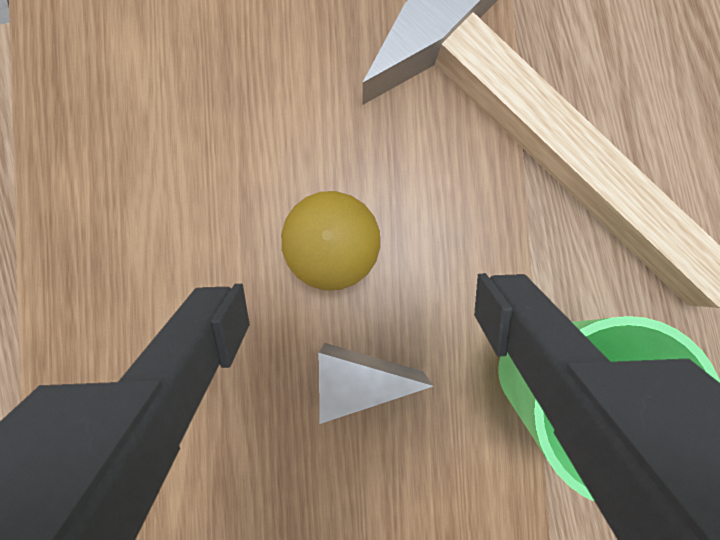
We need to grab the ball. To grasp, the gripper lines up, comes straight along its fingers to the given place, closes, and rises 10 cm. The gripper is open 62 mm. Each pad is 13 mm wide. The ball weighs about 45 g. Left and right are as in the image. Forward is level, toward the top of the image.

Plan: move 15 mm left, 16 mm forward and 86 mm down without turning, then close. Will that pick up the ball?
No

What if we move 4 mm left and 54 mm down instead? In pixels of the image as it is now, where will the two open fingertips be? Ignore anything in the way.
[274, 296] and [427, 290]

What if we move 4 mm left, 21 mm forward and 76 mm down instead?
[285, 249] and [419, 243]
